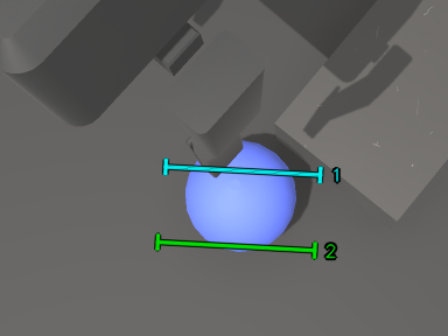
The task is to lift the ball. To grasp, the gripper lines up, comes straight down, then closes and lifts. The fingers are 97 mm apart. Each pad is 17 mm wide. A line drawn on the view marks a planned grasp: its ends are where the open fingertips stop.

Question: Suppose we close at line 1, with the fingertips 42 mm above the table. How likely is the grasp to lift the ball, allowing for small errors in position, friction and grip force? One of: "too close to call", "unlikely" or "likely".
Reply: likely
